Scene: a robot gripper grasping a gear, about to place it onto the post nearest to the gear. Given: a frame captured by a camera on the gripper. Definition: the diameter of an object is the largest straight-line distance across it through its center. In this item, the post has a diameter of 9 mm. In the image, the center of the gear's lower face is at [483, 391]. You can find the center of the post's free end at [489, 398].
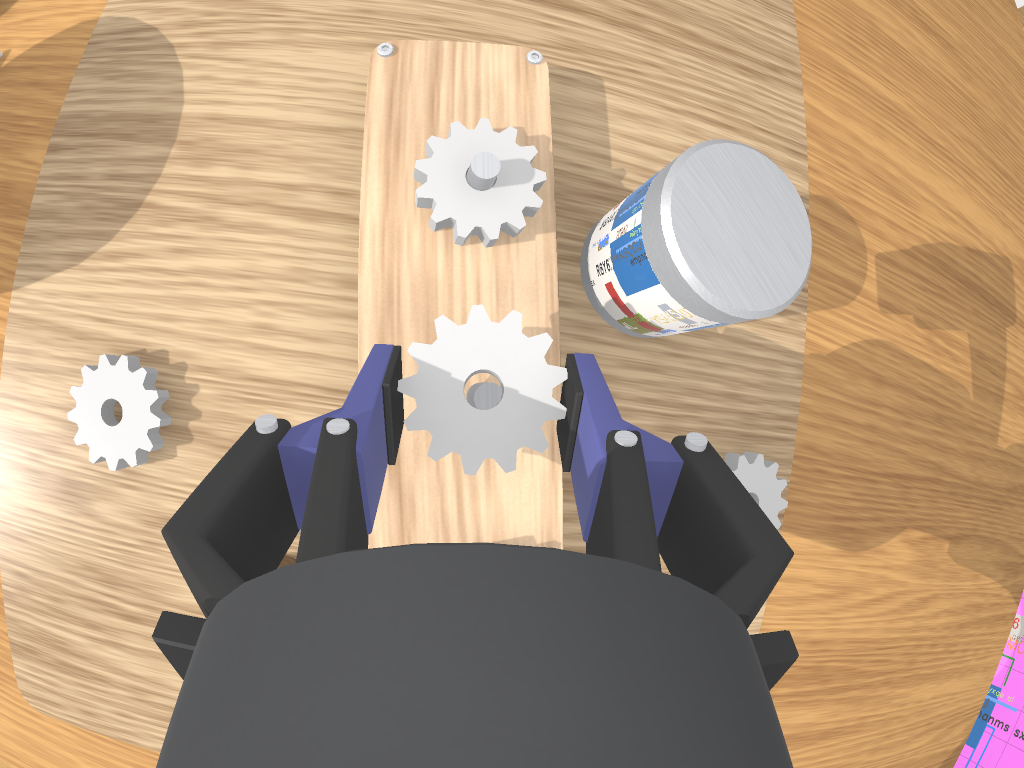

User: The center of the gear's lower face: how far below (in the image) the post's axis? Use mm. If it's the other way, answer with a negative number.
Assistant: -2
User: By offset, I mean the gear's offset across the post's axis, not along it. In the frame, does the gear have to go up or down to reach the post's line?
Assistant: It has to go down in the frame.
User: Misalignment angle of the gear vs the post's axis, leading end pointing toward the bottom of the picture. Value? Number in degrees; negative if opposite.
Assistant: 3
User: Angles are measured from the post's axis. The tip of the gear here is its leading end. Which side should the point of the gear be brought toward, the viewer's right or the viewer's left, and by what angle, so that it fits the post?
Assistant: The viewer's left, 7°
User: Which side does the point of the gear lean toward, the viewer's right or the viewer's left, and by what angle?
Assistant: The viewer's right, 7°
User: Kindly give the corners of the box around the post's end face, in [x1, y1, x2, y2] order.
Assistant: [474, 382, 505, 413]
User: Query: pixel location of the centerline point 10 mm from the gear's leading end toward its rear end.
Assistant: [483, 389]
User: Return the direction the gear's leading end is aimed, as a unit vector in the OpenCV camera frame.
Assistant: [-0.07, 0.06, 1.00]
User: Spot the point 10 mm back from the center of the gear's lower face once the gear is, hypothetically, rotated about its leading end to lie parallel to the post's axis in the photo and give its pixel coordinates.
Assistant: [488, 392]
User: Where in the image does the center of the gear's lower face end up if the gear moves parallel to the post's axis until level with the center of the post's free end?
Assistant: [477, 391]
